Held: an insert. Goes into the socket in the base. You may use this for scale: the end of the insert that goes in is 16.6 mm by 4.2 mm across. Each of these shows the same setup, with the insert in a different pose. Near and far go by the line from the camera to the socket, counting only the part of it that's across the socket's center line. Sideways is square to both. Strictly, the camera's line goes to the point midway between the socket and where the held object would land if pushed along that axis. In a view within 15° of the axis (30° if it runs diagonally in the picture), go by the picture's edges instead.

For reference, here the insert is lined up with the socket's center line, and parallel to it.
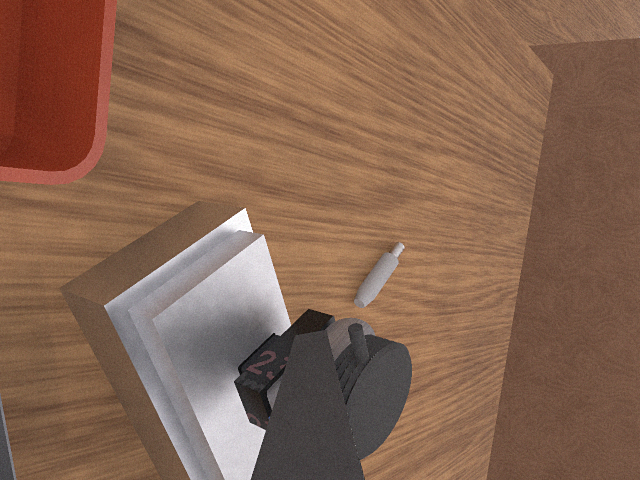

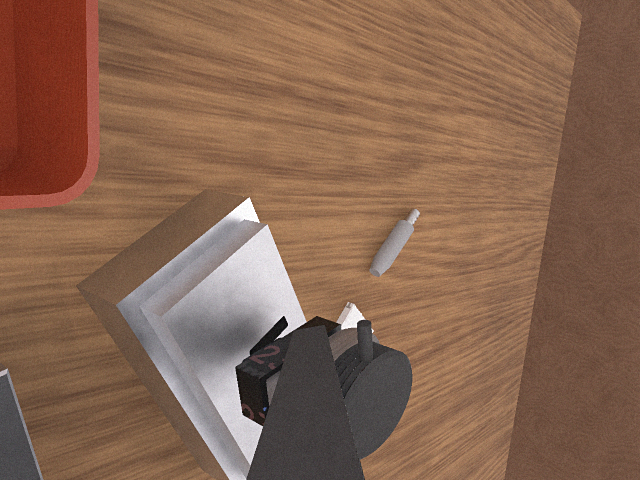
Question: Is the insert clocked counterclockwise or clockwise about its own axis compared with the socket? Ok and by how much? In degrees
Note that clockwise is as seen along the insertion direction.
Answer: clockwise, 18 degrees
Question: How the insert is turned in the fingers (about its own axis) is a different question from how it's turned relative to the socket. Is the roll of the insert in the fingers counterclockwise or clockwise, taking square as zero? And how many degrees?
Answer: clockwise, 11 degrees
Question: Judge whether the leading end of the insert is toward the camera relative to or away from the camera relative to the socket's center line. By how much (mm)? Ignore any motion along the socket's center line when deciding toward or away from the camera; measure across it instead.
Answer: toward, 4 mm
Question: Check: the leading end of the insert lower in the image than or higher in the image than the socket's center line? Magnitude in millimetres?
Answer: lower, 5 mm
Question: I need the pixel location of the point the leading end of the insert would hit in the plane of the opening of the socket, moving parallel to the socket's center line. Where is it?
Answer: (254, 350)
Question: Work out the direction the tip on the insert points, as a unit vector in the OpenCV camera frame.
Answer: [-0.75, -0.17, 0.63]

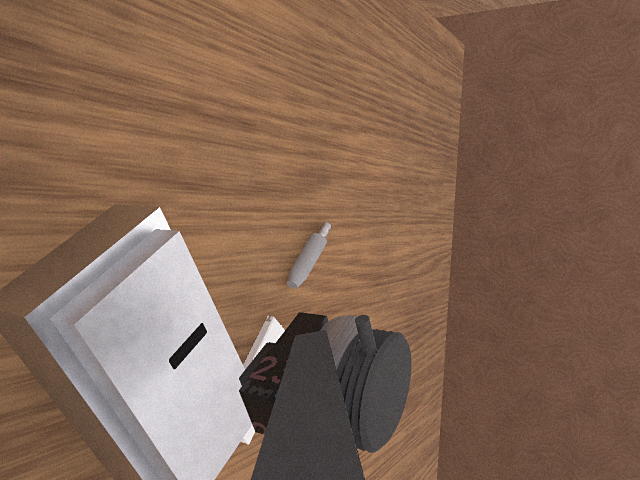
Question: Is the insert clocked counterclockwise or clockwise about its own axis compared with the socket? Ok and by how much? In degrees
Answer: clockwise, 4 degrees
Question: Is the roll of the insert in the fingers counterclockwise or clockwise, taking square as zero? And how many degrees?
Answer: 0 degrees
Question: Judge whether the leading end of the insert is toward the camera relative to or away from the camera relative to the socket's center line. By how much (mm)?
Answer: away, 3 mm
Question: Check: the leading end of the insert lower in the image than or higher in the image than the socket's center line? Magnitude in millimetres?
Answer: lower, 1 mm
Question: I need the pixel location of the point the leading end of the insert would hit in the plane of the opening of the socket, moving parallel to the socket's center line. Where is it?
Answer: (194, 349)
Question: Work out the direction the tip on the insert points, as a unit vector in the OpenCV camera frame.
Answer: [-0.87, -0.04, 0.50]
